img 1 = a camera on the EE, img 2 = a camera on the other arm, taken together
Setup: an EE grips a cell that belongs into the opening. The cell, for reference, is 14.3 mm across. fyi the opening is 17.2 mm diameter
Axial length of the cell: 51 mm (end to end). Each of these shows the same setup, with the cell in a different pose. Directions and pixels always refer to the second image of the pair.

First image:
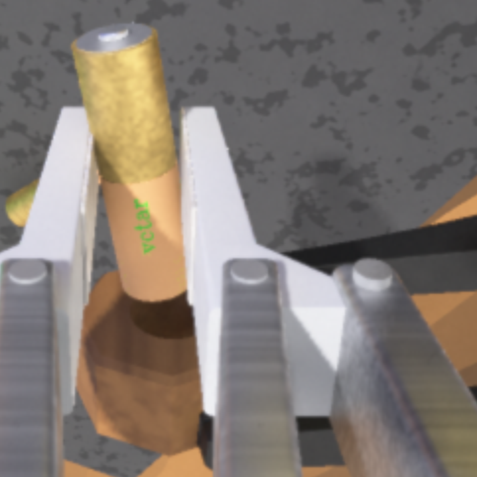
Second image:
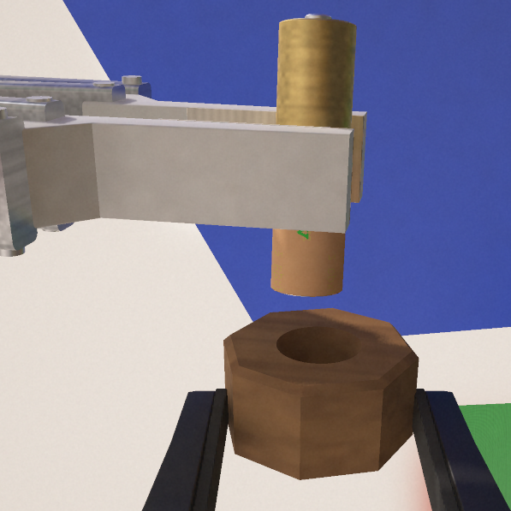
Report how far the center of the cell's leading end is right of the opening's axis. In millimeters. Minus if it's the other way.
-2.7
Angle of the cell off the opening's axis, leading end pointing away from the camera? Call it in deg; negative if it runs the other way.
-9
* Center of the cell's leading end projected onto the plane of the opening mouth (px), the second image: (305, 336)
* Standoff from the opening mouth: 10.4 mm

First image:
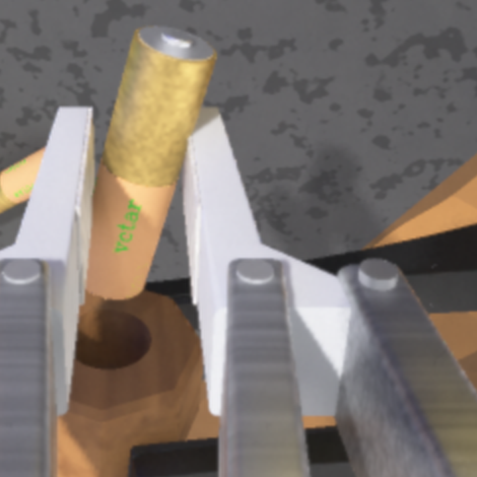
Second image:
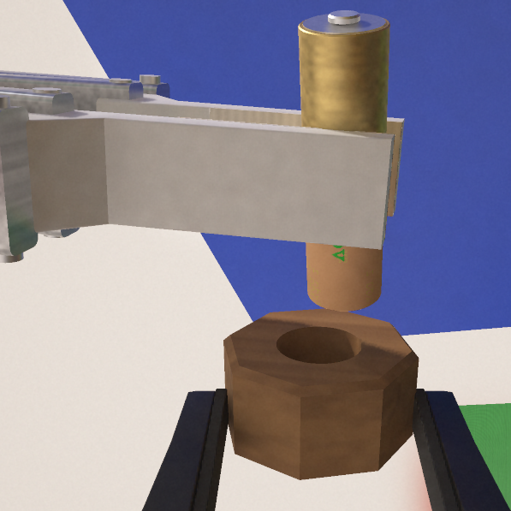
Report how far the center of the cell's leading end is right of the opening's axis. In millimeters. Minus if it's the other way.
4.7
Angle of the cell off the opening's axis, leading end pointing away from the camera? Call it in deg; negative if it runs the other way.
12
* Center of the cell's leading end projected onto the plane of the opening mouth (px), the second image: (342, 345)
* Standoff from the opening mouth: 11.6 mm

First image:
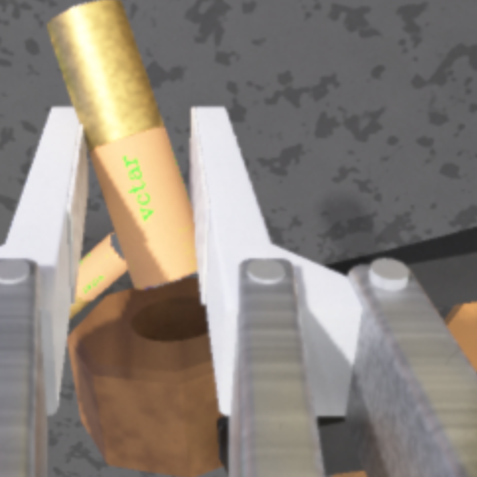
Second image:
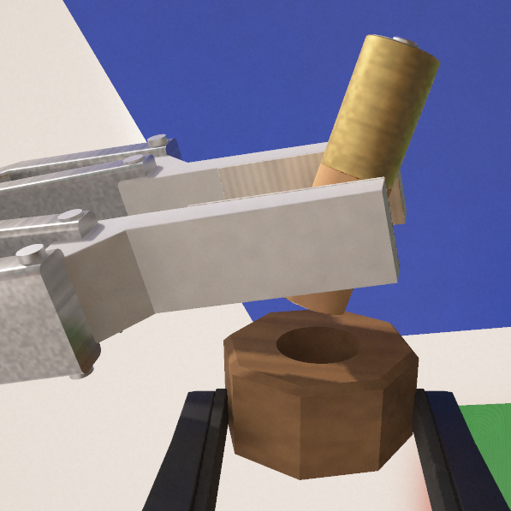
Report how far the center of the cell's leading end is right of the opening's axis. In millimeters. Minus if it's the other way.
-2.1
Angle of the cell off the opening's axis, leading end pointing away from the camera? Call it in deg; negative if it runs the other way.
-9
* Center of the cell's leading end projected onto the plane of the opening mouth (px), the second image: (308, 343)
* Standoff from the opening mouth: 9.2 mm

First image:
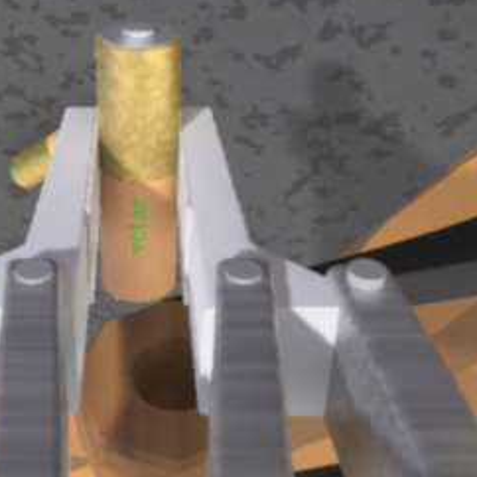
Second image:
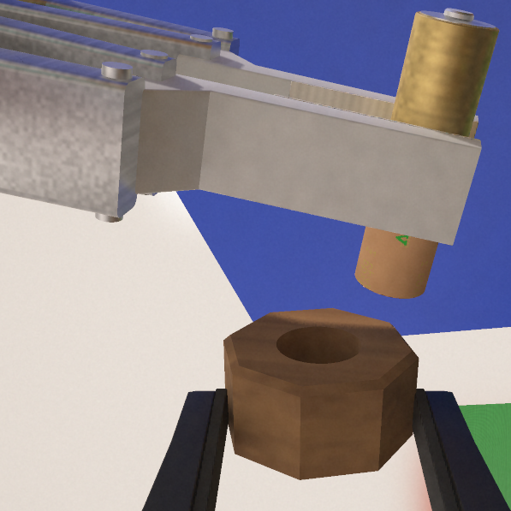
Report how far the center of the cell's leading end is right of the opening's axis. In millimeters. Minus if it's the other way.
13.5
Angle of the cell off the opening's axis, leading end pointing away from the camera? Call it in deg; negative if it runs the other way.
5
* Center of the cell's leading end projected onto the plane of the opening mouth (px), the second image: (386, 336)
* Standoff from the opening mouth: 11.8 mm
